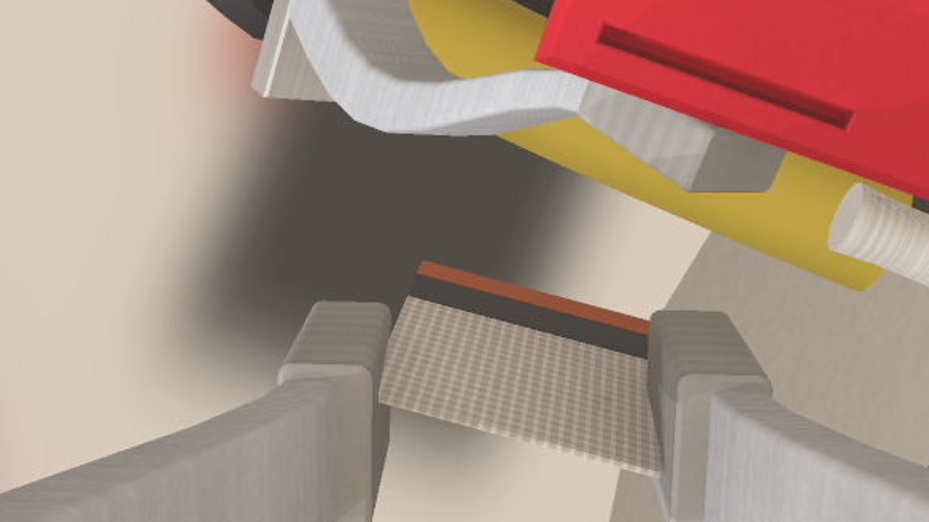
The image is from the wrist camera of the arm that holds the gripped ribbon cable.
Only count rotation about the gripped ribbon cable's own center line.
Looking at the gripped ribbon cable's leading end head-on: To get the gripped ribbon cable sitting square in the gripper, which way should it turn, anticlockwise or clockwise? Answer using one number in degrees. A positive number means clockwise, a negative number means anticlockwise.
12
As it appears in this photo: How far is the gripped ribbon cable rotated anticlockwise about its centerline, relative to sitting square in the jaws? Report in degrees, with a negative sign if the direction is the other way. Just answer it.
-12
